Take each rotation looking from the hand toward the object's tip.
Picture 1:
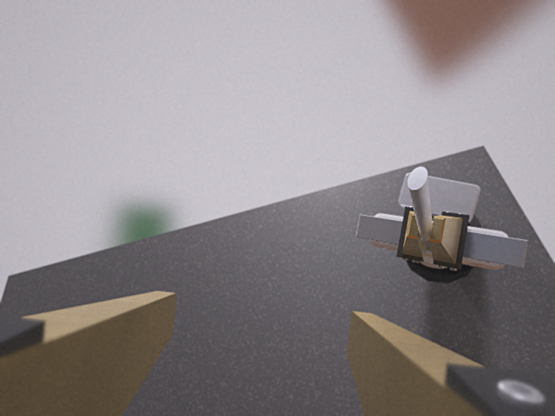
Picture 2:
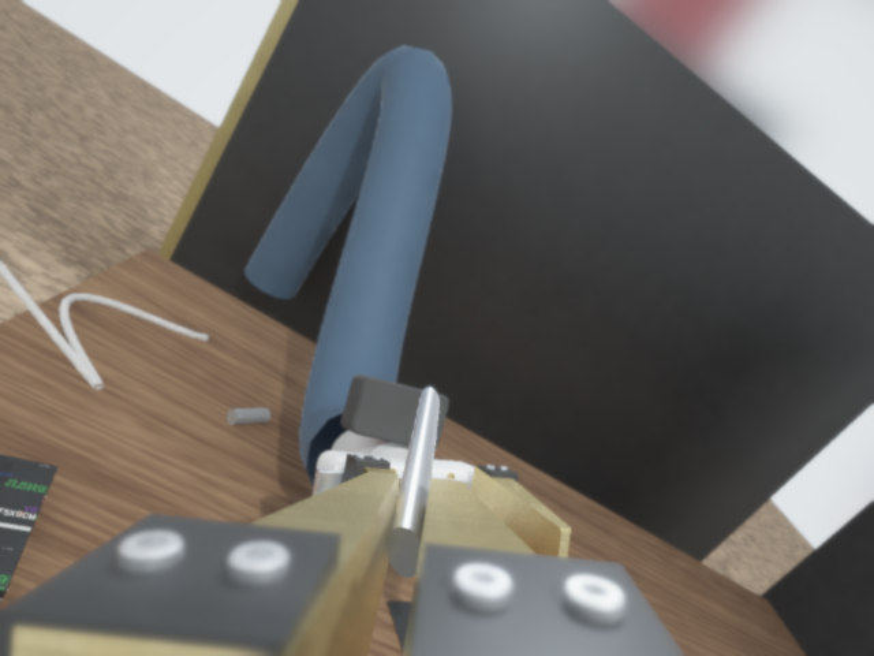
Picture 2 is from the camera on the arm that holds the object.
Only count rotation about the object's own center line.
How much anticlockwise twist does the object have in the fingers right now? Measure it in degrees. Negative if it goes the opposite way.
14
